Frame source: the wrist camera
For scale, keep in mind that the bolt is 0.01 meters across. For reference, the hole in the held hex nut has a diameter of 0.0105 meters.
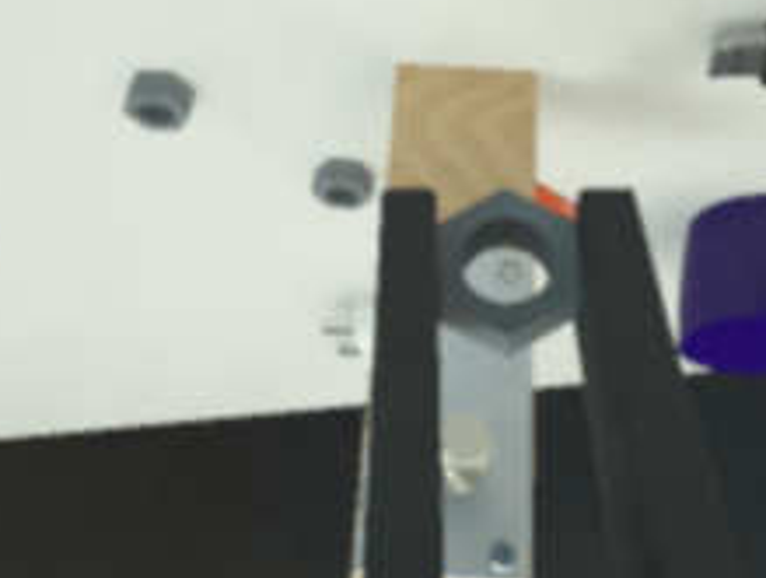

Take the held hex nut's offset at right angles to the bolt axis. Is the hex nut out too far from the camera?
Yes
